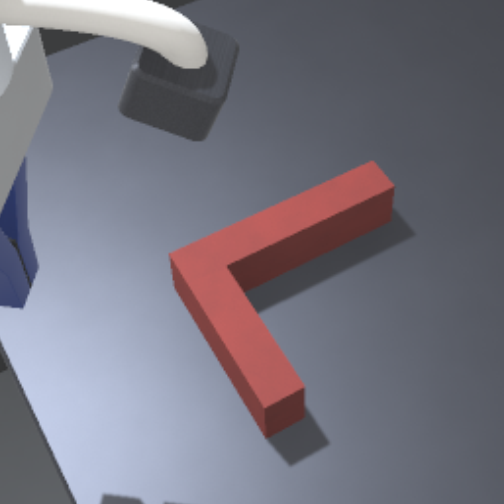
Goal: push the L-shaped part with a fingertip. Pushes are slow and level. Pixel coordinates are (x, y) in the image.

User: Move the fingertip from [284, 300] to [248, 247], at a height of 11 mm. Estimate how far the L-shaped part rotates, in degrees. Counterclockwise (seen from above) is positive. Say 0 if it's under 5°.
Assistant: 0
